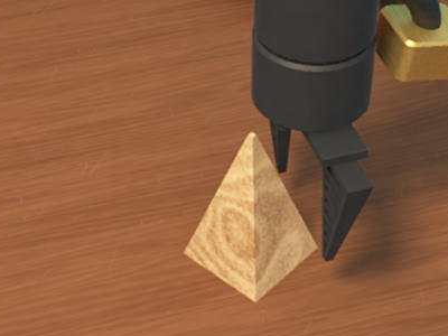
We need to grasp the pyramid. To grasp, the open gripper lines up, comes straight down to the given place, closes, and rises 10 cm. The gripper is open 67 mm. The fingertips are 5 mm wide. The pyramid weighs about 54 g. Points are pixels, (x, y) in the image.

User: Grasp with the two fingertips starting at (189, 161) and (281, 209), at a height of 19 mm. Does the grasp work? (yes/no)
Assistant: no
